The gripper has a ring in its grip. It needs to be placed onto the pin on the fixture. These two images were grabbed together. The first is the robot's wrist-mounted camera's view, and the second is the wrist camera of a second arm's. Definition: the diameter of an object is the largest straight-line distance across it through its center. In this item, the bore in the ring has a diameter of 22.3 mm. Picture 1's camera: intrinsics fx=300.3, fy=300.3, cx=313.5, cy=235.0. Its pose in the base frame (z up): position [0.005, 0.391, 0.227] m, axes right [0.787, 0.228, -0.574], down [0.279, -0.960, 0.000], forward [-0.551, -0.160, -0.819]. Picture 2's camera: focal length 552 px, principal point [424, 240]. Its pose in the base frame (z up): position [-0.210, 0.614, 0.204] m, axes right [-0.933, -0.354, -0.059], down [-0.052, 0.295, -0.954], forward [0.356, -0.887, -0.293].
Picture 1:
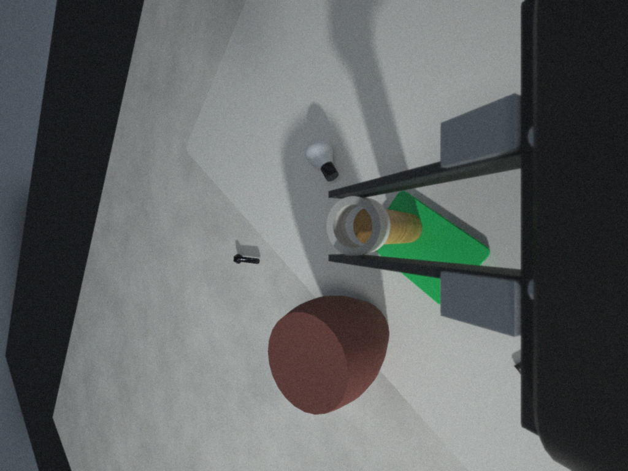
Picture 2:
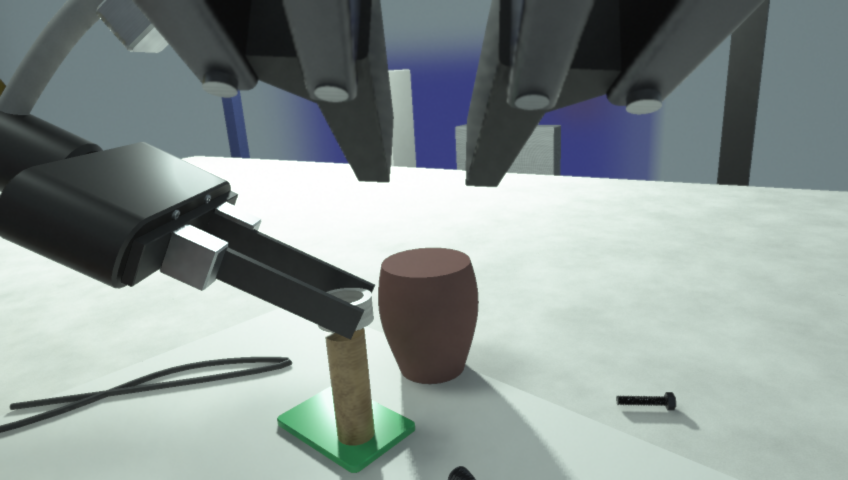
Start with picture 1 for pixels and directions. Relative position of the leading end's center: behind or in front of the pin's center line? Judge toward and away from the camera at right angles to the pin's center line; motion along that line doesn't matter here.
behind
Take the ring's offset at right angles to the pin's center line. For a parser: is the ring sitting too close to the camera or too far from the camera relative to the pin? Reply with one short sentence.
It is too far from the camera.
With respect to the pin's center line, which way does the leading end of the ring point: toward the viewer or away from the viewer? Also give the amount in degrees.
away, 1.2 degrees
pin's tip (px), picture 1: [370, 225]
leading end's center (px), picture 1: [363, 225]
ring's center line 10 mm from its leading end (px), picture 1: [355, 226]
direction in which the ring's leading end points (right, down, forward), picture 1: [0.56, -0.05, 0.83]
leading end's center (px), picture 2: [345, 321]
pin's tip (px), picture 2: [344, 332]
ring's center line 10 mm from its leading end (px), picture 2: [343, 304]
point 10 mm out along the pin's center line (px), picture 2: [342, 315]
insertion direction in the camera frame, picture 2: [0.06, 0.95, 0.29]
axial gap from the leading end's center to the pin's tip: 6.2 mm
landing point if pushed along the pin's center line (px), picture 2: [347, 331]
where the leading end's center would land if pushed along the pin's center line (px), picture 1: [368, 225]
